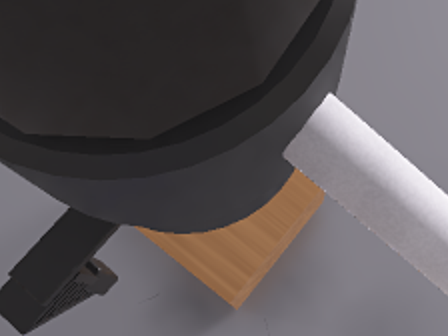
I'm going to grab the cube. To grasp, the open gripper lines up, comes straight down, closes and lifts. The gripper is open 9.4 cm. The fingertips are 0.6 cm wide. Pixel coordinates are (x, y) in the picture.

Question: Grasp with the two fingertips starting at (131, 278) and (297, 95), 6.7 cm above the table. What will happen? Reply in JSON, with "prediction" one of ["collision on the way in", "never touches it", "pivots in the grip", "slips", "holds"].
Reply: {"prediction": "never touches it"}
